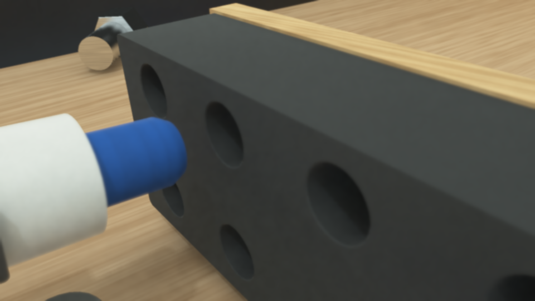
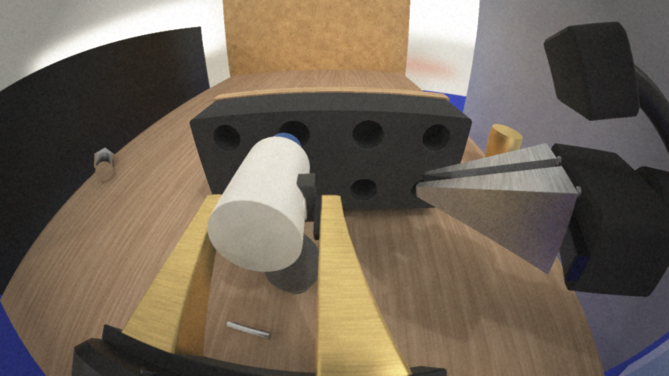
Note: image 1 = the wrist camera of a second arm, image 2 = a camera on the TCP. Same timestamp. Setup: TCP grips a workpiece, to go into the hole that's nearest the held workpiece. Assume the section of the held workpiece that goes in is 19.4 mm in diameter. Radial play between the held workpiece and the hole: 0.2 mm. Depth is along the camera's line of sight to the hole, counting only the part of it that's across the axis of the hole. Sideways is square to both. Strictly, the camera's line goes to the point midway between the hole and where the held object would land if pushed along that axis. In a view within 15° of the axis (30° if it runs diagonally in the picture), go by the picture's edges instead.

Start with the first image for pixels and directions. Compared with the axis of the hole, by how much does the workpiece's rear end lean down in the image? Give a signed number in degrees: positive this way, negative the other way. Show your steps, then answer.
Tip at [172, 148]
30 mm back along its center line: [62, 180]
If it were straight, that would be at [62, 188]
The difference has a component of 7.8 px up in the image
At about 4.12 px/mm, that's 7.8 / 4.12 = 1.9 mm
Its rear end leans asin(1.9 / 30) = 4° that way, so its tip points down in the image
=> -4
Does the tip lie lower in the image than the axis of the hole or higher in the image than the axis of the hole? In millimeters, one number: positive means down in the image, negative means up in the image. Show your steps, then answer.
Tip at [172, 148], hole at [223, 135]
Gap along the axis ≈ 14.9 mm
Pushed straight in, it lands at [217, 132]
Its miss has a component of 4.9 px up in the image
Scale that way ≈ 3.46 px/mm
Offset = 4.9 / 3.46 = 1.4 mm
=> -1.4
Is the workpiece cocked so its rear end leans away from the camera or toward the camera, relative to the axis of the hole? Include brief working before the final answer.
Tip at [172, 148]
30 mm back along its center line: [62, 180]
If it were straight, that would be at [62, 188]
The difference has a component of 1.6 px toward the camera
At about 0.64 px/mm, that's 1.6 / 0.64 = 2.5 mm
Its rear end leans asin(2.5 / 30) = 5° that way, so its tip points away from the camera
=> toward
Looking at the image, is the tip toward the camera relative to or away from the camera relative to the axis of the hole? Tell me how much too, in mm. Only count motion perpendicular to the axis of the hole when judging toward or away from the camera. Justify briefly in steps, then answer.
The first image: tip at [172, 148], hole at [223, 135]
The second image: tip at [285, 146], hole at [293, 135]
Let g be the gap along the axis, d the offset away from the first image's camera, and s the offset downward in the first image
s ≈ -1.4 mm
In the first image it looks 14.4 mm out along the axis: 0.9 g + 0.44 d = 14.4
In the second image it looks -2.6 mm across the axis (right is positive): -0.62 d + 0.78 s = -2.6
Solving: g = 14.8 mm, d = 2.4 mm
=> away, 2.4 mm
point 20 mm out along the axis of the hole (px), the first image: [160, 158]
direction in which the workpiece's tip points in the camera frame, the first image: [0.77, -0.26, 0.58]
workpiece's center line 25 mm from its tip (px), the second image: [278, 166]
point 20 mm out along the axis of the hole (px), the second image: [288, 150]
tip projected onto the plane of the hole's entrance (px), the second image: [289, 135]
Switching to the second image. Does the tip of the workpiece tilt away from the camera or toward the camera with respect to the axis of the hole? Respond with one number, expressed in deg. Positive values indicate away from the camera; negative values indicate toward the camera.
6
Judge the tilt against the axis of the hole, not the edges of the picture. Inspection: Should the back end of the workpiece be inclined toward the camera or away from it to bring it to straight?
The back end should be inclined 6° away from the camera.
